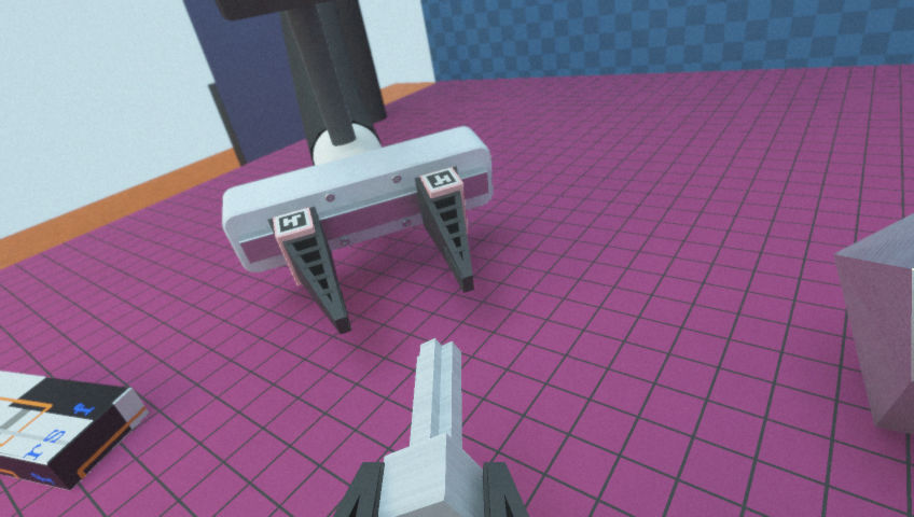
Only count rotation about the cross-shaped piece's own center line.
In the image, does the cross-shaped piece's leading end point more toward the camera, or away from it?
away

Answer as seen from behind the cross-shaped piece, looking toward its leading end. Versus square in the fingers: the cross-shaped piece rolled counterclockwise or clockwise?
counterclockwise

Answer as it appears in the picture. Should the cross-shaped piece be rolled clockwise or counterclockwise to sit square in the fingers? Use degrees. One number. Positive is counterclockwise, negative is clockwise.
-31
